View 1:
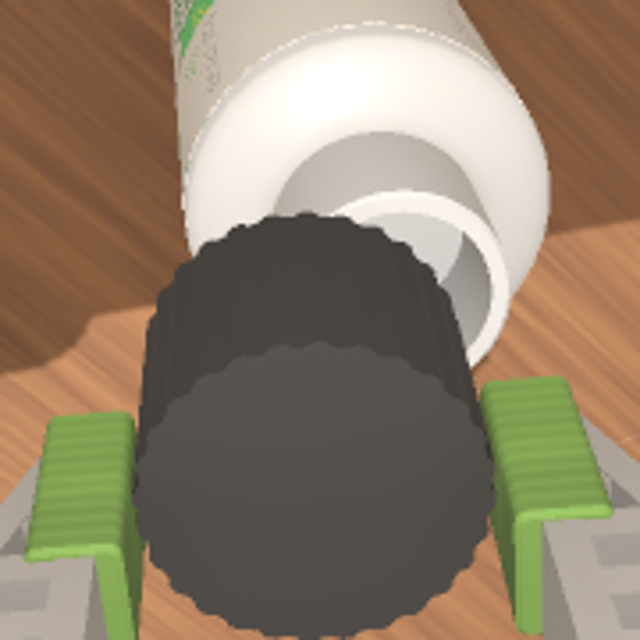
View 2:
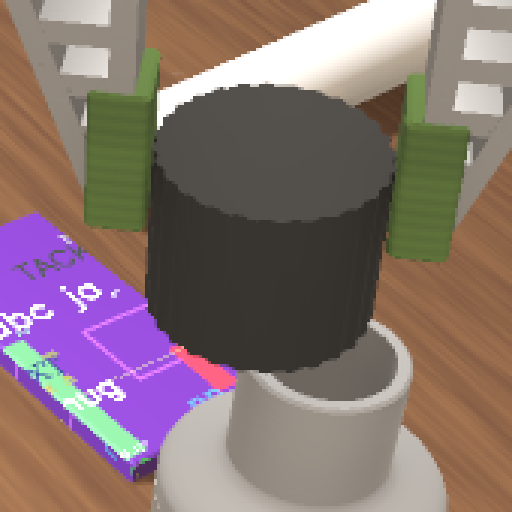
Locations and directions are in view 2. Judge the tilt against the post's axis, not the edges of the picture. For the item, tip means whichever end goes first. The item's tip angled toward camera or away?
away

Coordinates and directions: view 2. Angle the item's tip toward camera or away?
toward

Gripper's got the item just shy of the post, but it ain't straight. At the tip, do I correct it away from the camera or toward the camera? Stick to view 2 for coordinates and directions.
Toward

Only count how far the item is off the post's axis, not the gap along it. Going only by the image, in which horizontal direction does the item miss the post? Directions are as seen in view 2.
Leftward

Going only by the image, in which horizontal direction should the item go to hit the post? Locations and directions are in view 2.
Rightward

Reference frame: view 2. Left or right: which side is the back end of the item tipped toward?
Left

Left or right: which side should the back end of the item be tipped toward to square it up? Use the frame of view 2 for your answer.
Right

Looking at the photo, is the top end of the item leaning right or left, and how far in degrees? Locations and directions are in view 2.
Left, 3°
